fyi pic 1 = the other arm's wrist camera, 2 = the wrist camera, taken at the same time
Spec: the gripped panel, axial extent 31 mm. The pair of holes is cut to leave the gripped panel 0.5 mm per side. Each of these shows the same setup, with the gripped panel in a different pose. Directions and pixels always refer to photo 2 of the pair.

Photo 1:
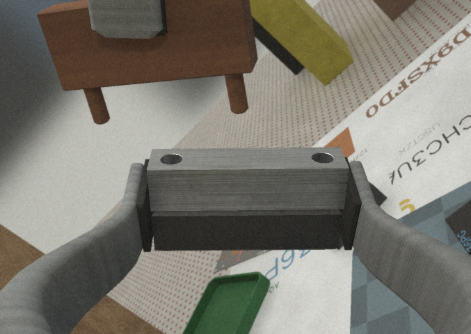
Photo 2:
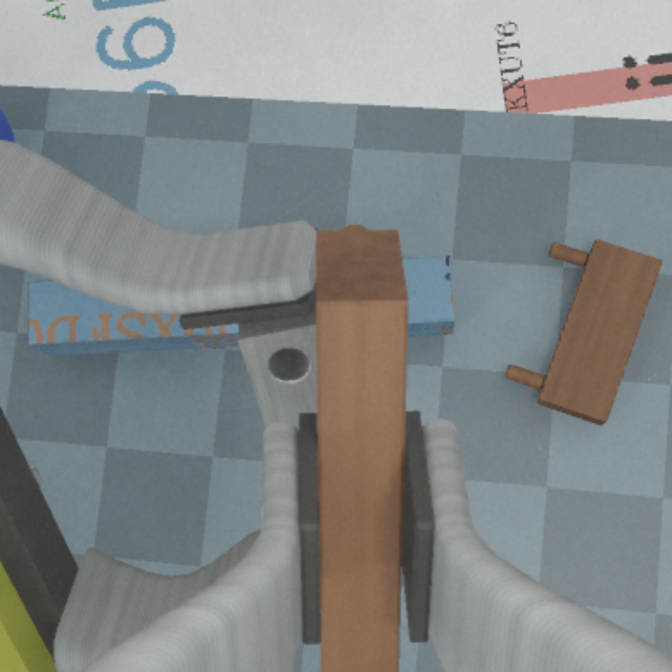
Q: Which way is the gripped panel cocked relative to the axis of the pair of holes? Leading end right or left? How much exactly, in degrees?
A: Right, 1°
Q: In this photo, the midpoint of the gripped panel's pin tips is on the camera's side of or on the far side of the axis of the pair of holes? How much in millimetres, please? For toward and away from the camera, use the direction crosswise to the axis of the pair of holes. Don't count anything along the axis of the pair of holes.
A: Camera's side, 21.6 mm
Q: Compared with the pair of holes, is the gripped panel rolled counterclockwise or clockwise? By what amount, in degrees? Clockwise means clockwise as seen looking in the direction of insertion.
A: Clockwise, 12°
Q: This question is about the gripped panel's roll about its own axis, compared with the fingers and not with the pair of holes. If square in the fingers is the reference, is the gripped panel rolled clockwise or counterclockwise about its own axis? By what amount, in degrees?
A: 0°
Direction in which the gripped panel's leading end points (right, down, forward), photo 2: [0.02, -0.48, 0.88]

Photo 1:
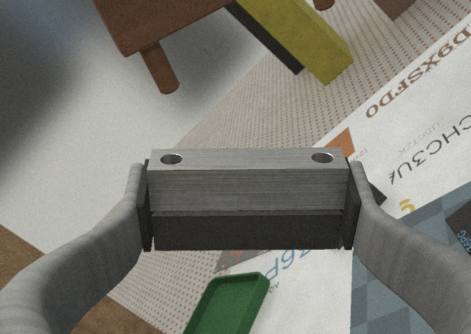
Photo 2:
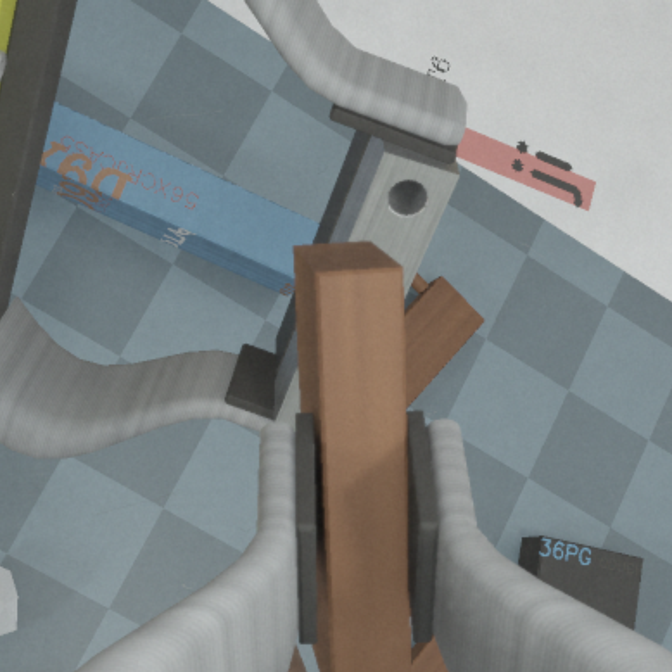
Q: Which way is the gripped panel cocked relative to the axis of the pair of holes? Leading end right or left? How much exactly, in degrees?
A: Left, 8°
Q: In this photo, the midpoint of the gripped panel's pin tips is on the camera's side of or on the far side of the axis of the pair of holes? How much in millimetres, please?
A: Camera's side, 2.3 mm
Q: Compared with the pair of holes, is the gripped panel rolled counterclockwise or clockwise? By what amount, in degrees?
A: Counterclockwise, 20°
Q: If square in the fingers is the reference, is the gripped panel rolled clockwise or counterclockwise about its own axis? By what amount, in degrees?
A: Counterclockwise, 1°
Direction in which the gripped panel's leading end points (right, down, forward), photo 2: [-0.11, -0.27, 0.96]

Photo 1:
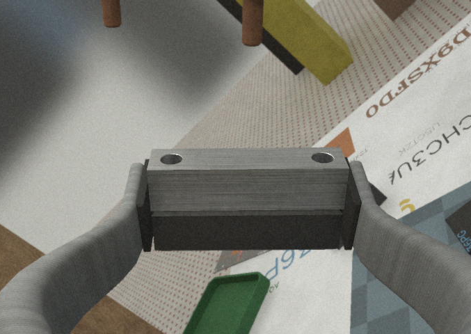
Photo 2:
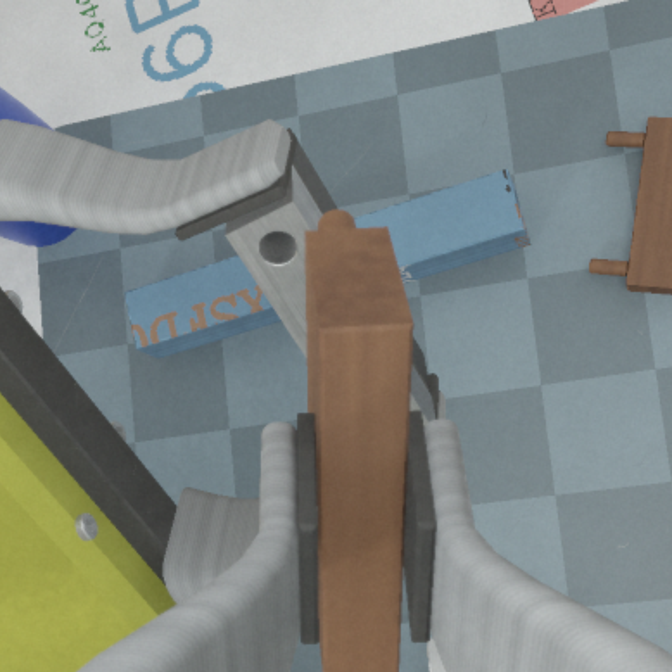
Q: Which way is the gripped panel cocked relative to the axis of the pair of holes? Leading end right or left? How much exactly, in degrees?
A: Left, 3°
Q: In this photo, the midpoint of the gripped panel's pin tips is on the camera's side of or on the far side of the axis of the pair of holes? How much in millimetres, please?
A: Camera's side, 17.8 mm
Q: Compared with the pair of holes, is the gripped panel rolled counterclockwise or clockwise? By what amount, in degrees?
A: Clockwise, 27°
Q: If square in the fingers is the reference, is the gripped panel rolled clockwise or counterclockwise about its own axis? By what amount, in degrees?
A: 0°
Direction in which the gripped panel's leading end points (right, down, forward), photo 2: [-0.06, -0.60, 0.80]

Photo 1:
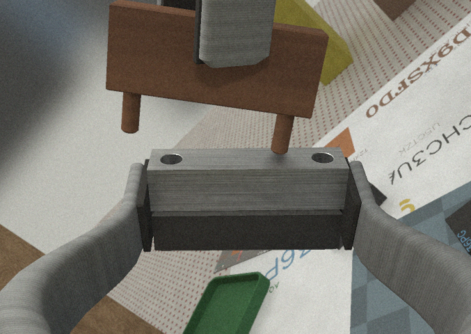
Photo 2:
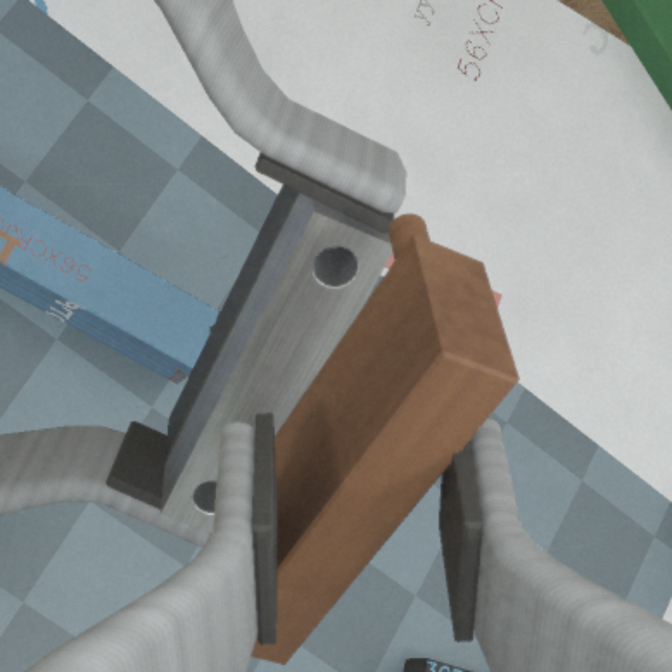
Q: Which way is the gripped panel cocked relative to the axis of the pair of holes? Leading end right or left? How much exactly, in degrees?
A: Left, 1°
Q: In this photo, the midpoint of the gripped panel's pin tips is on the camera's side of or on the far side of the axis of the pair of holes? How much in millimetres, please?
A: Camera's side, 8.1 mm
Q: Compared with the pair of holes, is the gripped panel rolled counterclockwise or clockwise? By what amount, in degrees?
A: Clockwise, 2°
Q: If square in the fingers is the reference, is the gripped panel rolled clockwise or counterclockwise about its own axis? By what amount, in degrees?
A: Clockwise, 29°
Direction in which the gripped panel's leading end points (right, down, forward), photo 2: [-0.07, -0.68, 0.73]

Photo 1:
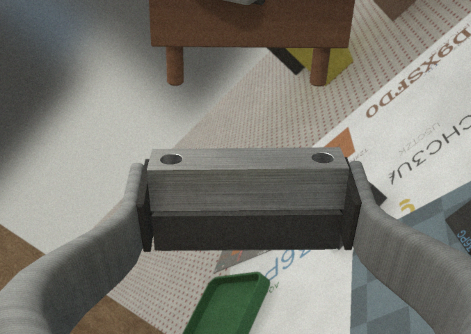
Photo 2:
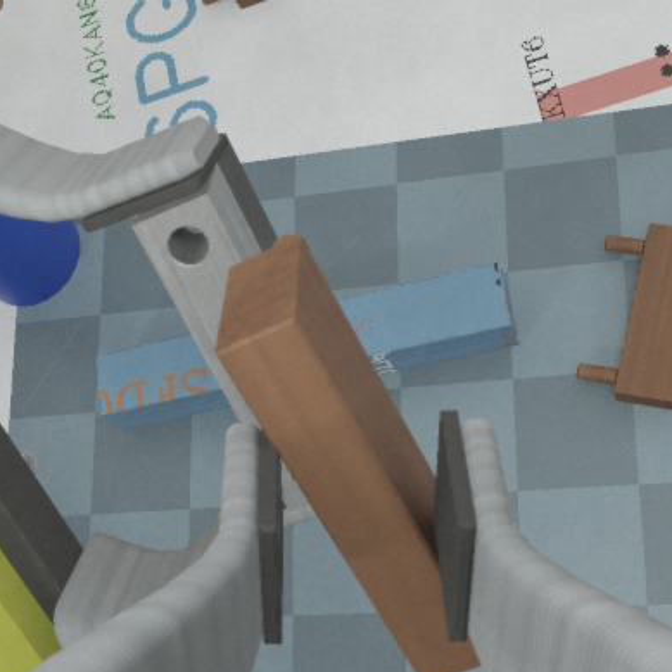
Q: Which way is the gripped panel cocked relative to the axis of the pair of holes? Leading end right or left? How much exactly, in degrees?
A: Left, 1°
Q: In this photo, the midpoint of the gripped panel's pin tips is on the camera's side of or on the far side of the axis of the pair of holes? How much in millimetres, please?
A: Camera's side, 7.7 mm
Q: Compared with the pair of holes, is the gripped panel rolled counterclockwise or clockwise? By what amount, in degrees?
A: Counterclockwise, 3°
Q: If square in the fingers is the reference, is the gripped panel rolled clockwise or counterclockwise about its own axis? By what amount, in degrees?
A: Counterclockwise, 26°
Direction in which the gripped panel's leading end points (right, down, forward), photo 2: [0.04, -0.53, 0.85]

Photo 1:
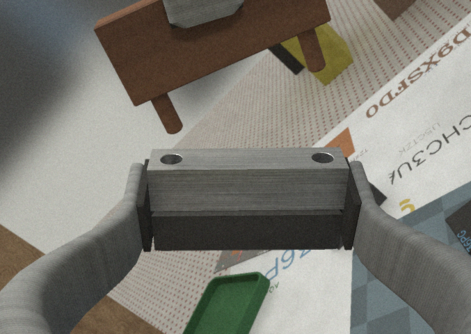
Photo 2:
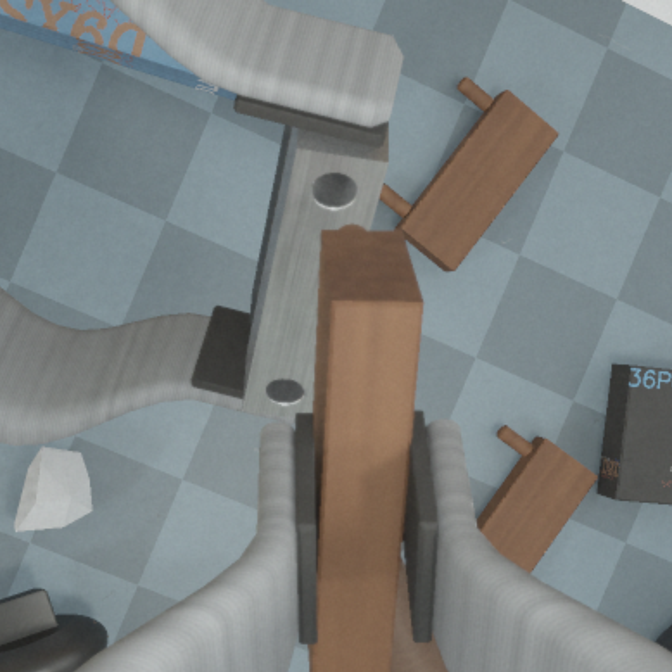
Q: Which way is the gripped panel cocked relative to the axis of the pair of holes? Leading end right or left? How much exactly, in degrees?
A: Left, 4°
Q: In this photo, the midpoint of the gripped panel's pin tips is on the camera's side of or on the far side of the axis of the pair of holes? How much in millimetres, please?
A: Far side, 0.7 mm
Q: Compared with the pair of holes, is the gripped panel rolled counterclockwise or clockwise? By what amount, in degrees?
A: Counterclockwise, 8°
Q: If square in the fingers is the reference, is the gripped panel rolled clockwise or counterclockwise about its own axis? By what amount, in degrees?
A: Clockwise, 3°
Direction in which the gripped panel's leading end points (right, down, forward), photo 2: [-0.03, -0.49, 0.87]
